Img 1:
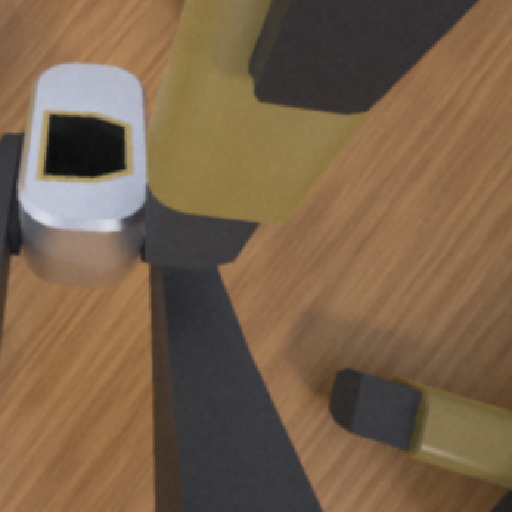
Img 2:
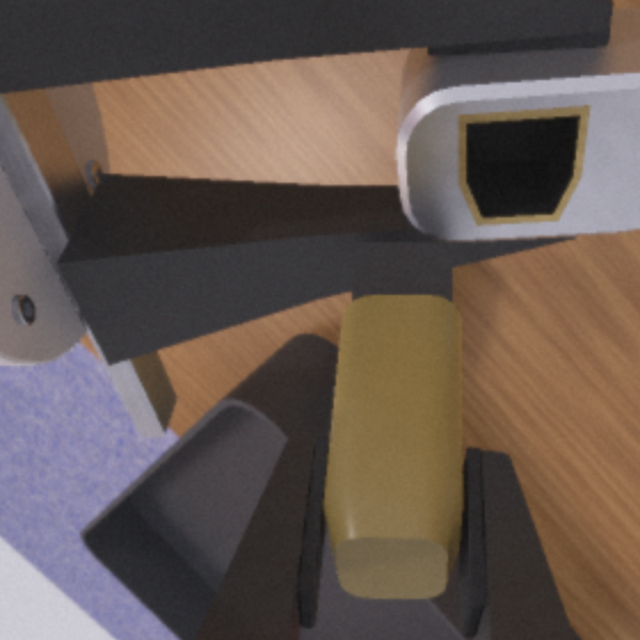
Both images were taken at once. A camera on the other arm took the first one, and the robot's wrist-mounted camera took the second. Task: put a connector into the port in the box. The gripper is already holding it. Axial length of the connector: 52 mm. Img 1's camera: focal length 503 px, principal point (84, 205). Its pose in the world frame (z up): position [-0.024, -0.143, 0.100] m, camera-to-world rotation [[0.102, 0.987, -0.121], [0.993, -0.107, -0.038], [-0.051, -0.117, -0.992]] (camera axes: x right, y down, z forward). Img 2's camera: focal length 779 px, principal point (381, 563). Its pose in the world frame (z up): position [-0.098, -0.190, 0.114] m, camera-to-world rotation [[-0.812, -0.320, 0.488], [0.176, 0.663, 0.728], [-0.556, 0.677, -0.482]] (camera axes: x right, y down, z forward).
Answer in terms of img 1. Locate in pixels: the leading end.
(187, 229)

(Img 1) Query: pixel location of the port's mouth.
(86, 145)

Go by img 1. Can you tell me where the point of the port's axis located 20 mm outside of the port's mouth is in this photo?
(94, 45)

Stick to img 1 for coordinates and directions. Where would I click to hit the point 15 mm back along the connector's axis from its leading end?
(220, 163)

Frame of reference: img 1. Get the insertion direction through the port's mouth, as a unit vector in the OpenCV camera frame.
[-0.05, 0.61, 0.79]

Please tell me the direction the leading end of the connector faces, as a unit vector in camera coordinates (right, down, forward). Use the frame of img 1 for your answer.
[-0.11, 0.60, 0.79]

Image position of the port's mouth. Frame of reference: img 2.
(520, 170)

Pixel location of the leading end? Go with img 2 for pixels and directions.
(405, 277)

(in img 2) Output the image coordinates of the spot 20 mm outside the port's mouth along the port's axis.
(528, 261)

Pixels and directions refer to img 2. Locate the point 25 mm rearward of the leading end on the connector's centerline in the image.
(399, 400)

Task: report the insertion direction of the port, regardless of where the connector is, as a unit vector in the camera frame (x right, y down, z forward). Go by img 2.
[0.05, -0.84, 0.55]

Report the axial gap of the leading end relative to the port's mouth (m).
0.0005

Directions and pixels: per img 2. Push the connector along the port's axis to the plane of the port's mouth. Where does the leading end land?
(405, 275)

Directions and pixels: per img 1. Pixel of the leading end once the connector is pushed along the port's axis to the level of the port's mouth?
(186, 231)

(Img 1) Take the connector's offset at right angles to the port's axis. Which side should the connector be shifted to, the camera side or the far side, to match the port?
The far side, 13.5 mm.

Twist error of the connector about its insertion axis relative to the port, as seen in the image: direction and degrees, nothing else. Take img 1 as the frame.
clockwise 3°

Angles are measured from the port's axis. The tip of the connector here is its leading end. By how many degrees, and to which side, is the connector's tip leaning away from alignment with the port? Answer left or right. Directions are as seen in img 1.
3 degrees, left

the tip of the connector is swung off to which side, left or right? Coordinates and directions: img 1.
left

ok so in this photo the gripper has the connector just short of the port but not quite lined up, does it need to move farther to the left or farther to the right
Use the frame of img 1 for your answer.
farther to the left

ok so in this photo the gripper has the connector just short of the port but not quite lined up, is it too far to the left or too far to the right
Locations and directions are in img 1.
too far to the right

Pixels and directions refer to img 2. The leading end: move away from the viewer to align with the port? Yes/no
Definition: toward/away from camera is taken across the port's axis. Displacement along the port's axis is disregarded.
no
